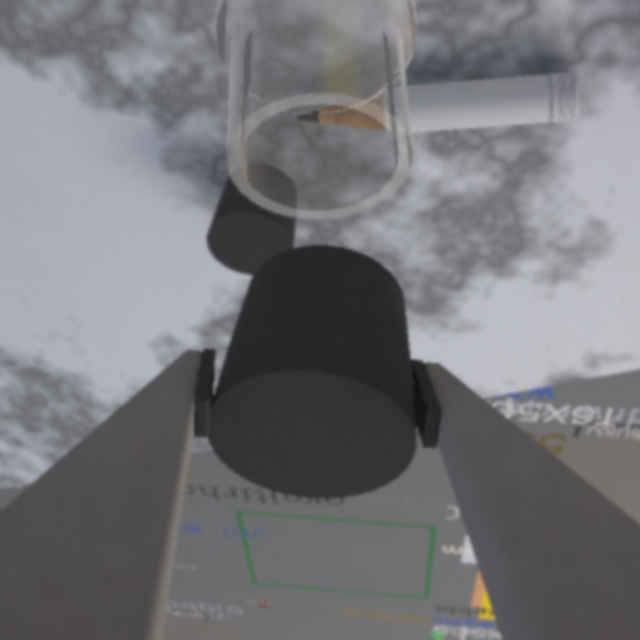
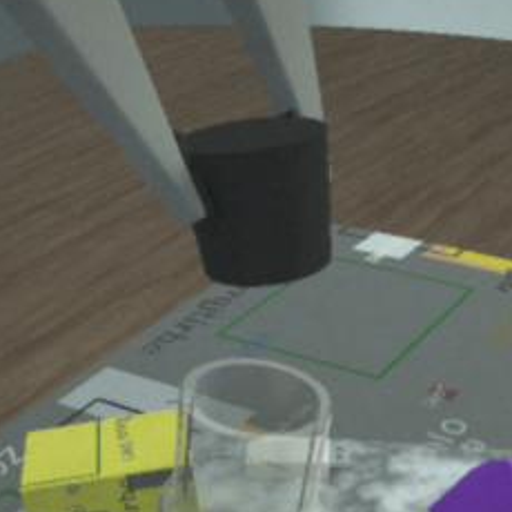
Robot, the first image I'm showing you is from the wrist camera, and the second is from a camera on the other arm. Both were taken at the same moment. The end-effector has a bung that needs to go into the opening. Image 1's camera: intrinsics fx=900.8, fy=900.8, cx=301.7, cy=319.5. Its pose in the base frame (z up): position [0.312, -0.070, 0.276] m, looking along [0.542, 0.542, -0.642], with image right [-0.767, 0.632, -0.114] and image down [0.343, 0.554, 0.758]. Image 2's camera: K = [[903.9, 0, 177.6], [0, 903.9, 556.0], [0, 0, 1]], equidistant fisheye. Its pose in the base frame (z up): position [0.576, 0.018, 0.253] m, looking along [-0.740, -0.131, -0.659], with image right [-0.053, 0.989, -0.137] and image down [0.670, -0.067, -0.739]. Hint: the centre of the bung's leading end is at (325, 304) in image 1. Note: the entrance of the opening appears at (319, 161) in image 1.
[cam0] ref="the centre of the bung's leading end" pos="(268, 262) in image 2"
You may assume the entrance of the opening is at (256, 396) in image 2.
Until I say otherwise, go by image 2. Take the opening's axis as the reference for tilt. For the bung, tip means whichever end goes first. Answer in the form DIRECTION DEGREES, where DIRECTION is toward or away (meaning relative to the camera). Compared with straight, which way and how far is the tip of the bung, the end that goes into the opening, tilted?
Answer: toward 2

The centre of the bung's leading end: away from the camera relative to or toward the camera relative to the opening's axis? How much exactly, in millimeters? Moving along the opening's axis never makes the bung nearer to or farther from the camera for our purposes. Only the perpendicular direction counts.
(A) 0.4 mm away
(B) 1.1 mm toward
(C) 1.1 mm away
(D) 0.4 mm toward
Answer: C

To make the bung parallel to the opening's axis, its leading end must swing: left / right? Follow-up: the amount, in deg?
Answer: left, 14°

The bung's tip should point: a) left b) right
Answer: a
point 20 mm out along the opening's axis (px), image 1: (322, 244)
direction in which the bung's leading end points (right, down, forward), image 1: [0.10, -0.72, 0.69]
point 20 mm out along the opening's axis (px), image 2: (265, 321)
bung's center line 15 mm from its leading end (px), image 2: (258, 197)
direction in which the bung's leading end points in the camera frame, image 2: [0.17, 0.77, 0.61]
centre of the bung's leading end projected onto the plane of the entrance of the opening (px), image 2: (251, 393)
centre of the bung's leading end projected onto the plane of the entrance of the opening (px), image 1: (320, 156)

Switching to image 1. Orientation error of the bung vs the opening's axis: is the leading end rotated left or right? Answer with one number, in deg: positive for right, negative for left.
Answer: 6

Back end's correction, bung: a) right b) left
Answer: a
